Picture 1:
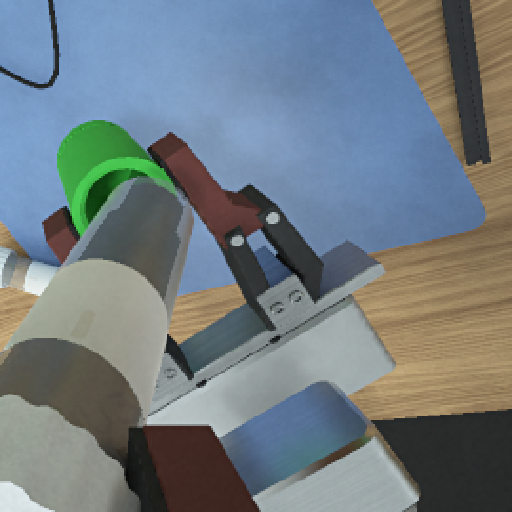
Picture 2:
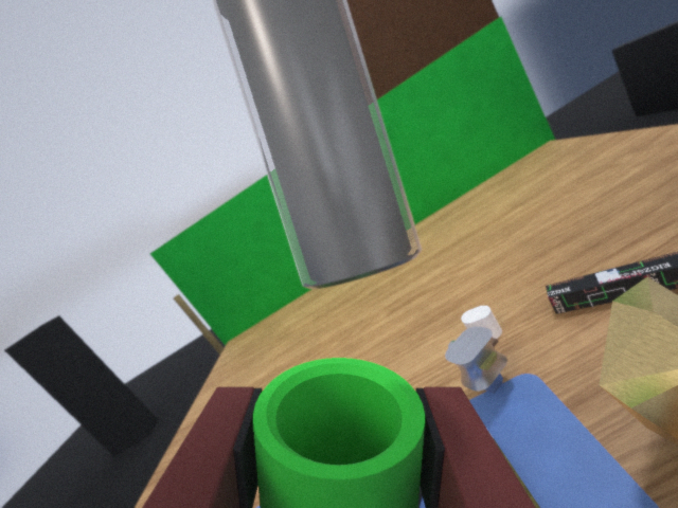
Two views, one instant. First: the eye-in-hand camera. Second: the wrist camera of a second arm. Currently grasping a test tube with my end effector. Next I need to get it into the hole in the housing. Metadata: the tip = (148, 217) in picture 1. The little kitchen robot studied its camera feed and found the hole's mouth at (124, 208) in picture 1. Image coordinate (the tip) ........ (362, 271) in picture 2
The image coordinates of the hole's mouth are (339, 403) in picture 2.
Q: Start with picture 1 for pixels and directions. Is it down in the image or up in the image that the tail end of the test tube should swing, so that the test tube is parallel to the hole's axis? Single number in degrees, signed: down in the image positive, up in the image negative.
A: -0.9
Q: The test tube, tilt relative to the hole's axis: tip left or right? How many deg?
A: Right, 21.2°
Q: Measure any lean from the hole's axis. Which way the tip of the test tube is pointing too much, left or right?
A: It points too much to the right.
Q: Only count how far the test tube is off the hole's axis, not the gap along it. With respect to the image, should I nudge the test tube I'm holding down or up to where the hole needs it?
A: down
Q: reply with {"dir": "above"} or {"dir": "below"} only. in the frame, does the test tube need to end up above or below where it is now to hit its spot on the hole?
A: {"dir": "below"}
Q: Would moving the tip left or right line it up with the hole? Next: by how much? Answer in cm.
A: Left, 0.1 cm
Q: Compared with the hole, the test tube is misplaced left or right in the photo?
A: Right
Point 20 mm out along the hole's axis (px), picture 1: (136, 227)
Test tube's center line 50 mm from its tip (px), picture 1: (117, 286)
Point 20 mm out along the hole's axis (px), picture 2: (339, 325)
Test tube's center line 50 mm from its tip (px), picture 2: (295, 54)
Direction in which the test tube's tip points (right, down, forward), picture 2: [0.30, 0.95, 0.03]
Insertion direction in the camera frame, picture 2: [0.00, 0.97, 0.25]
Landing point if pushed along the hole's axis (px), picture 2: (360, 389)
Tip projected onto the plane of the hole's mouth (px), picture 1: (129, 188)
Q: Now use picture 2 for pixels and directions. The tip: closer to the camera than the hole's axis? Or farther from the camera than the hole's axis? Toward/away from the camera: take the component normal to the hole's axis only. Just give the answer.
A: Farther
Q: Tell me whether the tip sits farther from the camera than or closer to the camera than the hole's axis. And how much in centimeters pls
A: Farther, 0.6 cm
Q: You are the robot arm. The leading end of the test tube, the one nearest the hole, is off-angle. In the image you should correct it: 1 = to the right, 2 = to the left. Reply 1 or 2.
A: 2
